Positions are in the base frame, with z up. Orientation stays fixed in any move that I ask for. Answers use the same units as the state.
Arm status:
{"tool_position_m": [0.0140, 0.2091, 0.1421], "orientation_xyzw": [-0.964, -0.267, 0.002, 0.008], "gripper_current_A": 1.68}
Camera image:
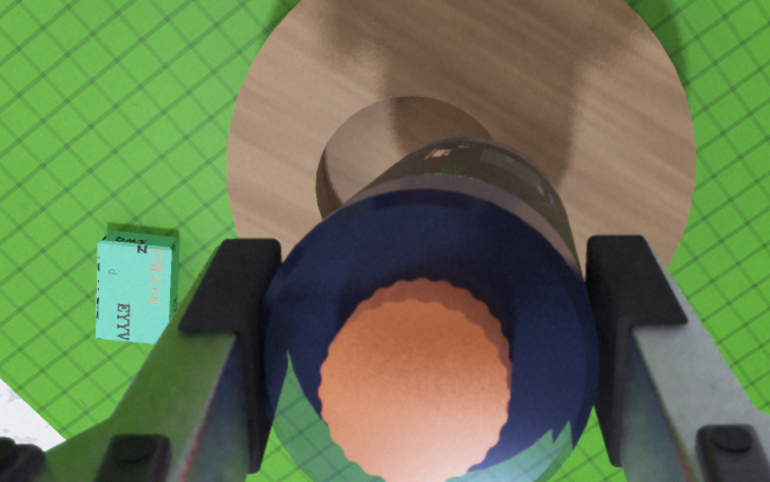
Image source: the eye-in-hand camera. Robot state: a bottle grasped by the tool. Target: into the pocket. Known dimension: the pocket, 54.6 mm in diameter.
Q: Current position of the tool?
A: [0.0140, 0.2091, 0.1421]
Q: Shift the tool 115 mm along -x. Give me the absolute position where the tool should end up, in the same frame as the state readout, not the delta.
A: [-0.1010, 0.2091, 0.1421]
